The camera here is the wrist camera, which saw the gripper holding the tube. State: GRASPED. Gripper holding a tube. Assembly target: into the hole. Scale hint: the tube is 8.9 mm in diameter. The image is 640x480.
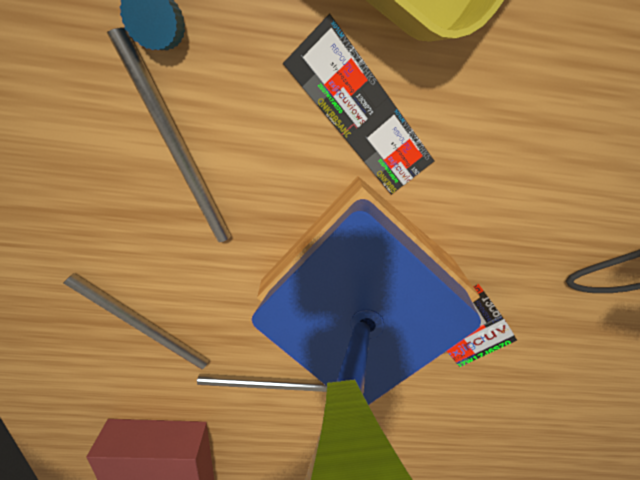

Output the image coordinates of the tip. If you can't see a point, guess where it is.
(361, 330)
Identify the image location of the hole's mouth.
(367, 325)
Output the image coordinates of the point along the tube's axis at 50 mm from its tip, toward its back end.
(354, 365)
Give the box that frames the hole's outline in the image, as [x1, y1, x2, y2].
[358, 317, 375, 332]
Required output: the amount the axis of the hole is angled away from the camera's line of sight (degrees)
34°
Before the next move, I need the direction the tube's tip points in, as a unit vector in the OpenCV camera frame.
[0.17, 0.01, 0.99]
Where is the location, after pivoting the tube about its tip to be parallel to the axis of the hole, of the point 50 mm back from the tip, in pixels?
(354, 408)
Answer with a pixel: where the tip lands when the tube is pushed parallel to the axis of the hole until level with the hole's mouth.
(362, 325)
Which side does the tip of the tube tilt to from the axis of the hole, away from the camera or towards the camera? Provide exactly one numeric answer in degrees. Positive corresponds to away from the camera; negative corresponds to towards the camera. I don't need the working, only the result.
20
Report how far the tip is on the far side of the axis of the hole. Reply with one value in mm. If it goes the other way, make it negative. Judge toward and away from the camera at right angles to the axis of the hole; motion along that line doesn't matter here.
0.5
